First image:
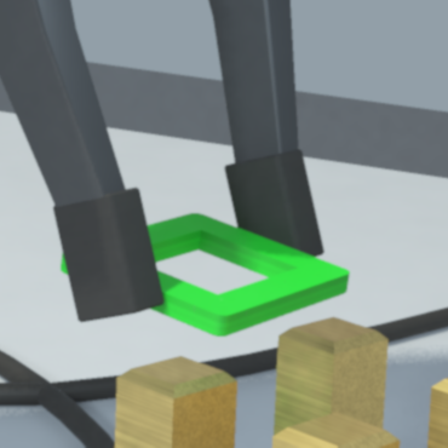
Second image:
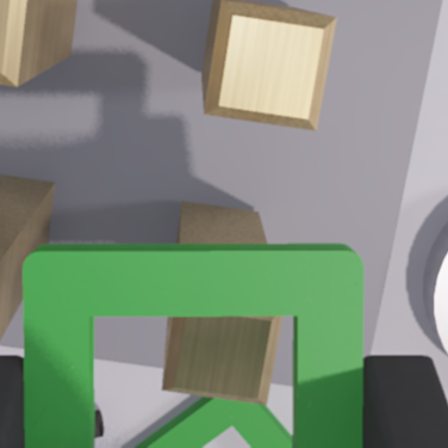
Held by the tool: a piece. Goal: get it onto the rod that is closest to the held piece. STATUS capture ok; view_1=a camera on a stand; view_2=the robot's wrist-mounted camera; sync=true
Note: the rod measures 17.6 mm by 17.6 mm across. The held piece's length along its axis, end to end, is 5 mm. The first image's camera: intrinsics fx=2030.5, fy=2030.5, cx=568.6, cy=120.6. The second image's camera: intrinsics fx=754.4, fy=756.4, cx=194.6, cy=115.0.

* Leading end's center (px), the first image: (206, 281)
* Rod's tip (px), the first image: (177, 370)
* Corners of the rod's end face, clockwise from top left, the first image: (131, 368), (180, 355), (224, 371), (174, 384)
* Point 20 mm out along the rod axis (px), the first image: (181, 277)
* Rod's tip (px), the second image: (222, 354)
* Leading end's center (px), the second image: (193, 403)
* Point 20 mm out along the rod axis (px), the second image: (228, 427)
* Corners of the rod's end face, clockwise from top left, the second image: (187, 308), (271, 320), (257, 399), (174, 387)
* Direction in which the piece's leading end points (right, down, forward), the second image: [-0.01, -0.05, 1.00]
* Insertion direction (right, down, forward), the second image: [0.00, -0.17, 0.99]
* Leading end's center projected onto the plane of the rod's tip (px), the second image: (193, 338)
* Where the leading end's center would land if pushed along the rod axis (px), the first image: (202, 367)
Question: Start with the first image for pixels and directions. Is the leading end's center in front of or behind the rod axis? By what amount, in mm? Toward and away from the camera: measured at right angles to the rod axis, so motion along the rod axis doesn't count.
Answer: 2 mm behind
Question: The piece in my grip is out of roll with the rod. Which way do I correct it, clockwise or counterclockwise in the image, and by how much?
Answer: Clockwise, by 9°.
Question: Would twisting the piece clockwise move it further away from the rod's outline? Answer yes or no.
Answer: No
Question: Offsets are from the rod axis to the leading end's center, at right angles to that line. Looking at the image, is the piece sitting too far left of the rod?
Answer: No
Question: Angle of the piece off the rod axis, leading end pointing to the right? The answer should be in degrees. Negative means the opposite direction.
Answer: -5
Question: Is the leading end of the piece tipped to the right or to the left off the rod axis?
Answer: Left
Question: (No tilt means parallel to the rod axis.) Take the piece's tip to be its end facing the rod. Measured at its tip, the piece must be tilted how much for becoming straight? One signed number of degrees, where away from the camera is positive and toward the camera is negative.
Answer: -5°
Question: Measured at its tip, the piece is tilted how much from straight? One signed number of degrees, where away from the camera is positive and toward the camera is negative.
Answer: +5°
